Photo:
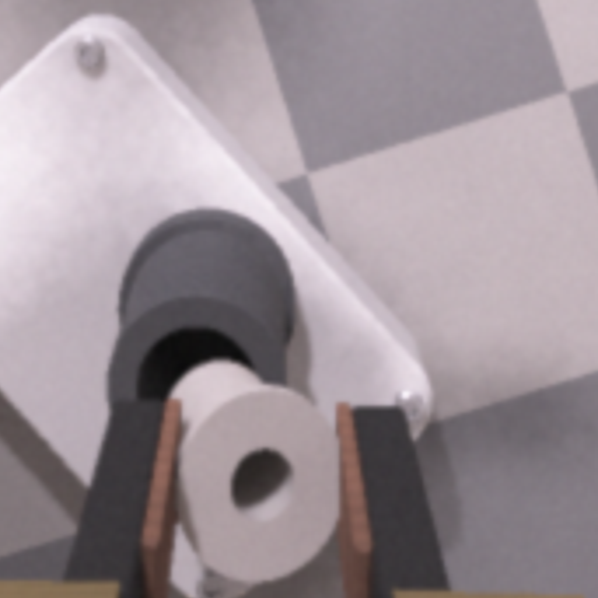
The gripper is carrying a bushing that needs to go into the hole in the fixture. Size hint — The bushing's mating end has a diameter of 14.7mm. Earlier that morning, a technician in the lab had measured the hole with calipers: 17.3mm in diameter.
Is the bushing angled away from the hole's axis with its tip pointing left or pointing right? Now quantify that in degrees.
14.2° left
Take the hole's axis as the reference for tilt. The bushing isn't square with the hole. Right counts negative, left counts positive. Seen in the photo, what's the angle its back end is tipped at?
-14.2°
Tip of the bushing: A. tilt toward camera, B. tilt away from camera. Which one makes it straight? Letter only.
A
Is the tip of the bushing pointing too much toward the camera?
No
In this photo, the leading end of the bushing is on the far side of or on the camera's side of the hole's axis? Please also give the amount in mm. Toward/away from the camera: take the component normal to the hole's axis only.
0.9 mm to the camera's side
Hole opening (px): (196, 387)
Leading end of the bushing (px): (218, 421)
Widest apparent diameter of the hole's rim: 122 px
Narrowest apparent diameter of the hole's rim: 120 px
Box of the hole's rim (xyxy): [136, 326, 257, 448]
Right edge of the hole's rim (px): (256, 394)
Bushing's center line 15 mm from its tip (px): (246, 461)
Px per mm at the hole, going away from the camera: 7.1
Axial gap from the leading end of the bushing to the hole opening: 10.5 mm
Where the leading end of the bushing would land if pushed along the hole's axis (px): (221, 383)
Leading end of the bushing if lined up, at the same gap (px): (191, 425)
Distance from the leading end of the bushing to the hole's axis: 3.6 mm
